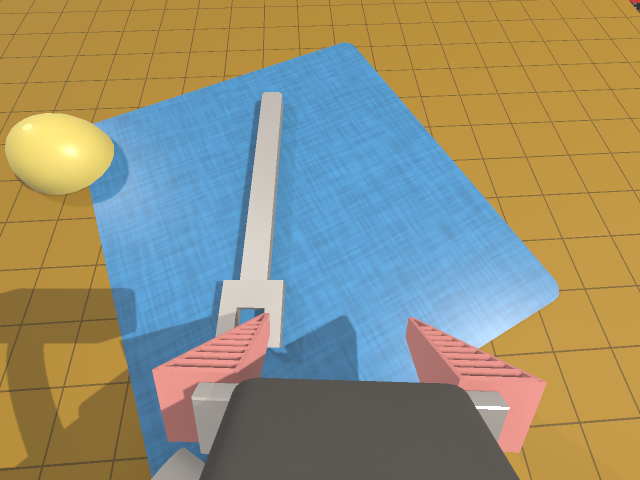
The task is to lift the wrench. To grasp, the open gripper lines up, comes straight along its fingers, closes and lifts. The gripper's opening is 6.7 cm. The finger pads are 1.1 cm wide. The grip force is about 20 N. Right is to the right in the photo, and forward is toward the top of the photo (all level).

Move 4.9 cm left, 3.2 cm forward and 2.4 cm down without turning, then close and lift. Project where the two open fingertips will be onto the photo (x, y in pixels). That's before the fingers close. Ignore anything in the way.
[202, 271] and [309, 275]

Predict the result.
It's held firmly, and lifts cleanly.

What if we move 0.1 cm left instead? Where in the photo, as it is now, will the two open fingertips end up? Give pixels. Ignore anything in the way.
[268, 323] and [405, 327]

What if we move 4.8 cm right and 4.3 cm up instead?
[392, 314] and [592, 320]
